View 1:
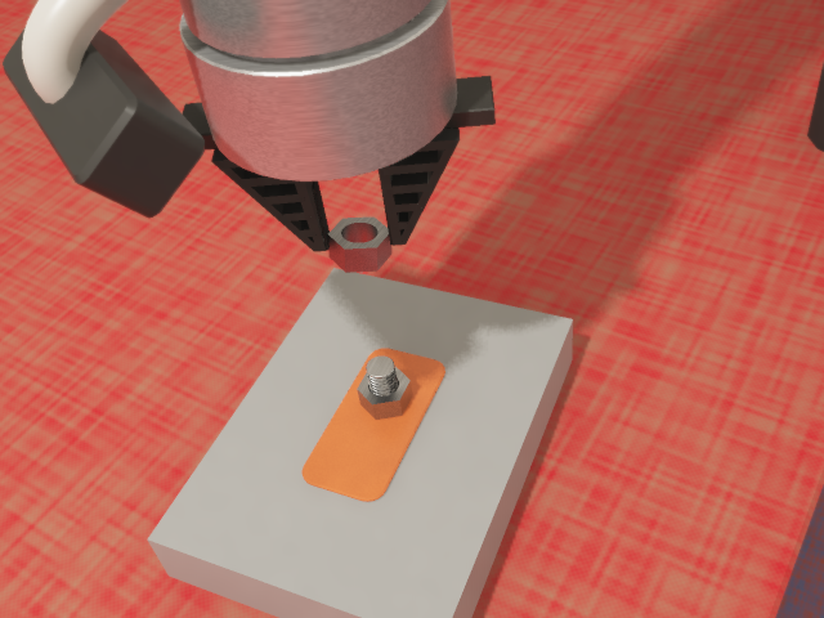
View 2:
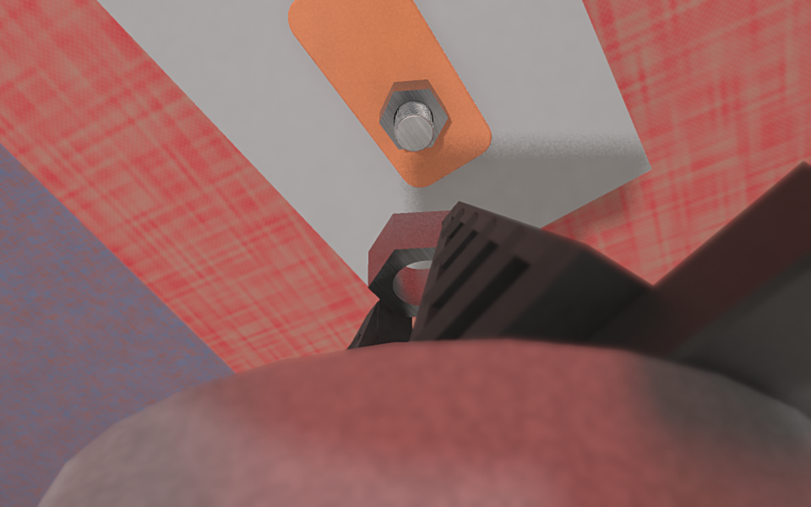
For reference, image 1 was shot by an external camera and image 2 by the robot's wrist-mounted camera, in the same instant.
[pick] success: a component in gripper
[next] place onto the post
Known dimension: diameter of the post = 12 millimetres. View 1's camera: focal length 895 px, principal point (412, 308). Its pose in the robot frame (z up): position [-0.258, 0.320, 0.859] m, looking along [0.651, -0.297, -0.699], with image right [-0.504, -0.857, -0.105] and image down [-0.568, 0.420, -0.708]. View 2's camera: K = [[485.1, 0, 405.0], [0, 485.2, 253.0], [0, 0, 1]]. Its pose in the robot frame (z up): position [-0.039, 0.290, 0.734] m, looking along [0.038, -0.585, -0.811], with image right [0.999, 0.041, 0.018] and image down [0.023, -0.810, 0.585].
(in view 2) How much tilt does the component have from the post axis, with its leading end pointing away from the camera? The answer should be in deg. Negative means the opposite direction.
-8

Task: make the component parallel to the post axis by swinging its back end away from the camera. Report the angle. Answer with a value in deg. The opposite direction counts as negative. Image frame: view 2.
-8

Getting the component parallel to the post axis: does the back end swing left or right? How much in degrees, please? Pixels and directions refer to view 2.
1° left

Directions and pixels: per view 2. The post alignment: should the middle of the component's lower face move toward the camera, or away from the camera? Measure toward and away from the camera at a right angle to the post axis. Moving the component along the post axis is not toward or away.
toward

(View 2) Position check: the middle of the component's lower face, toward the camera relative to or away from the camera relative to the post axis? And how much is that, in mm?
0.6 mm away
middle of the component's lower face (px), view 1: (360, 256)
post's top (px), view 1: (380, 365)
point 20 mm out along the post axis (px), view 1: (373, 331)
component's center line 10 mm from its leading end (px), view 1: (359, 233)
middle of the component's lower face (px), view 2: (422, 247)
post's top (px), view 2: (414, 134)
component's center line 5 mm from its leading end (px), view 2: (424, 264)
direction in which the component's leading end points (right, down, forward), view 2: [-0.04, -0.69, 0.72]
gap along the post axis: 58.4 mm
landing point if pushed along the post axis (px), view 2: (413, 136)
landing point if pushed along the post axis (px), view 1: (381, 365)
